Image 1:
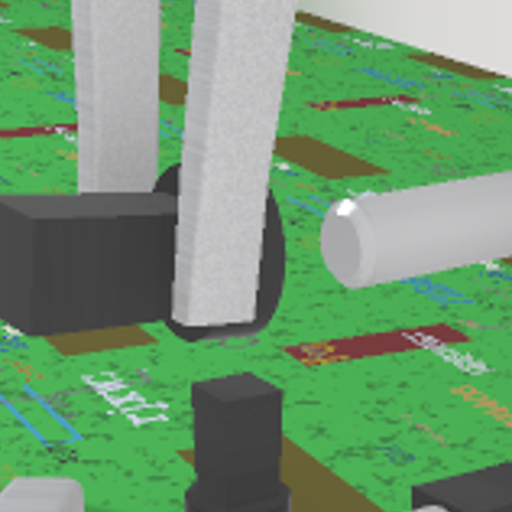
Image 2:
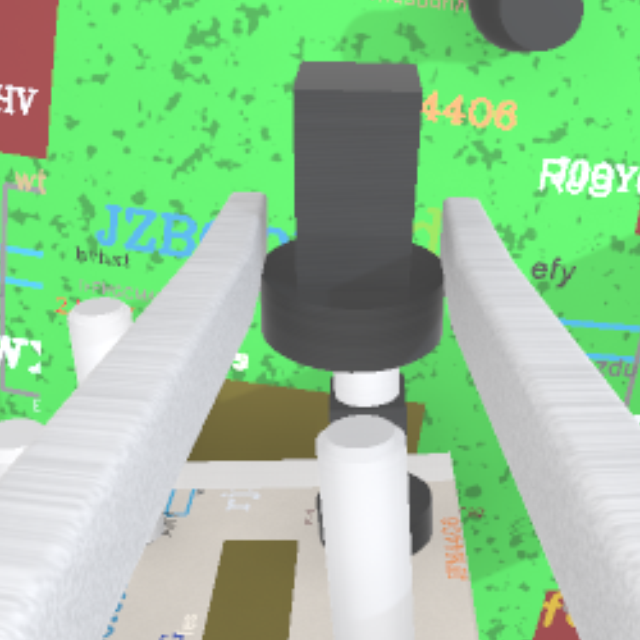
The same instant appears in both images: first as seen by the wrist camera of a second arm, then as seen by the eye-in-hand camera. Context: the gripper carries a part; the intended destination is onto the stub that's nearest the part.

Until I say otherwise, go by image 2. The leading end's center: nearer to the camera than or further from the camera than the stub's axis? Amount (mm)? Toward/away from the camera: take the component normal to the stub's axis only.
nearer, 2 mm

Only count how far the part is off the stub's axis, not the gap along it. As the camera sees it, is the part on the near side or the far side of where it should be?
the near side

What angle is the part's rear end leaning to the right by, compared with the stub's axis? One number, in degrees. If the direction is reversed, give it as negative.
5

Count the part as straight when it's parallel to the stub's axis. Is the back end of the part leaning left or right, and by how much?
Right, 5°

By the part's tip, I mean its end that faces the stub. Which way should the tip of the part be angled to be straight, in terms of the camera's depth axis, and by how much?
Toward the camera, 5°

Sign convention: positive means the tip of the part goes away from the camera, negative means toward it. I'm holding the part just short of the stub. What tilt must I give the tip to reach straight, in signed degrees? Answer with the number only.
-5
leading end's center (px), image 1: (241, 248)
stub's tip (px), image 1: (340, 246)
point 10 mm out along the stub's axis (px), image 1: (286, 256)
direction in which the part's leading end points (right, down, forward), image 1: [0.82, -0.08, 0.57]
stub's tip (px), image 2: (360, 431)
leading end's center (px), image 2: (351, 328)
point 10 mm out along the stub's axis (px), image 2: (356, 372)
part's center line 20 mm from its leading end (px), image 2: (355, 195)
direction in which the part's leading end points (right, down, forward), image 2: [-0.03, 0.97, 0.25]
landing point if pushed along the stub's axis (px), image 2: (359, 439)
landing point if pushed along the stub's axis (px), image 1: (340, 230)
